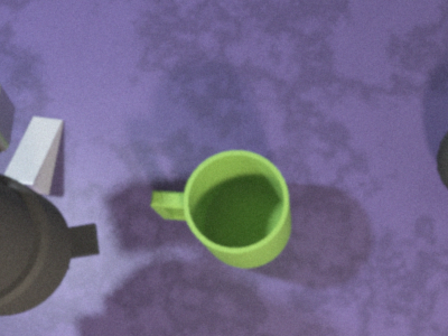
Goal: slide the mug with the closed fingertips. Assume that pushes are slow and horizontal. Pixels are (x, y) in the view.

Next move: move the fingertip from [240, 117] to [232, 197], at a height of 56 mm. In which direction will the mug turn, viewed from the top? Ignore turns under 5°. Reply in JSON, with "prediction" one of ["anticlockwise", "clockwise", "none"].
{"prediction": "none"}
